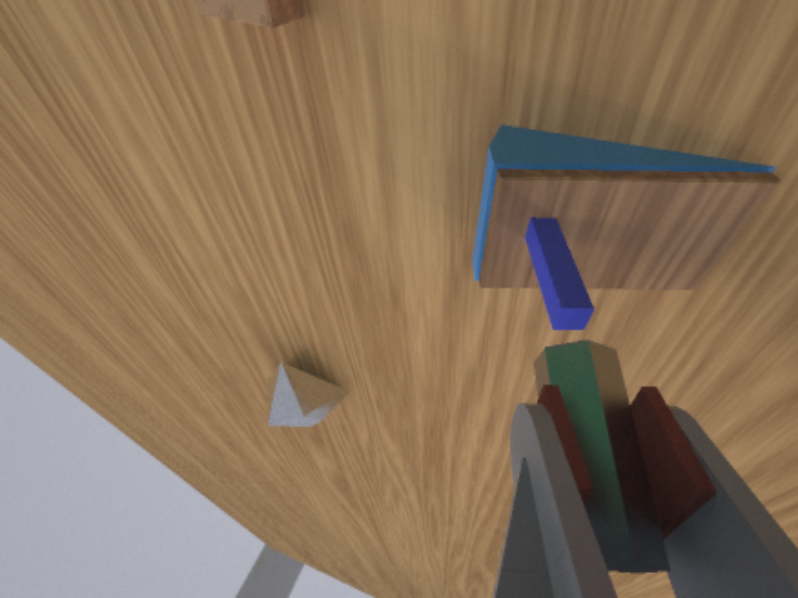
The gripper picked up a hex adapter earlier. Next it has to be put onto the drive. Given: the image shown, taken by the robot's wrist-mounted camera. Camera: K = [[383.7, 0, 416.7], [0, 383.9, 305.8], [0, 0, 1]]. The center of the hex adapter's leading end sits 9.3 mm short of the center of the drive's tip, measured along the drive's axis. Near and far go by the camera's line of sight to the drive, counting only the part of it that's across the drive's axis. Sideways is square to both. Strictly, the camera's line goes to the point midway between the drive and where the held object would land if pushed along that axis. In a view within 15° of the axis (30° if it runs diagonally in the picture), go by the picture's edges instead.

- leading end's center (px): x=572, y=354
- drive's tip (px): x=573, y=319
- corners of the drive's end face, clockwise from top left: x=561, y=308, x=595, y=308, x=584, y=330, x=551, y=329
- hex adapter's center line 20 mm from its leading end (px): x=596, y=482
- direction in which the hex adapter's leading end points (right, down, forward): [0.02, -0.88, 0.48]
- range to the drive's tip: 7.9 cm
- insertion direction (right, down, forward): [0.01, -0.73, 0.68]
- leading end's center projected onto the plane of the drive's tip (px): x=559, y=314

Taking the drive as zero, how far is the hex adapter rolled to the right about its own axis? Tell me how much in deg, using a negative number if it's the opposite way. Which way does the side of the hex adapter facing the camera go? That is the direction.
0

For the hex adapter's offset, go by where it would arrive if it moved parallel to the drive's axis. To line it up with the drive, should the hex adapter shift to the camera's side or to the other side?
the other side

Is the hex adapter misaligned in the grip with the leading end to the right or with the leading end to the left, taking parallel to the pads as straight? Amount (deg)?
1° right

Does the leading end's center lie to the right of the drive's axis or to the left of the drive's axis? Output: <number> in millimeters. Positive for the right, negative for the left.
-2.0

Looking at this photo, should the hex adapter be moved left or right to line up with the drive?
It should be moved right.

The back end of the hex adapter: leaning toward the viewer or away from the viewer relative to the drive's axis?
away
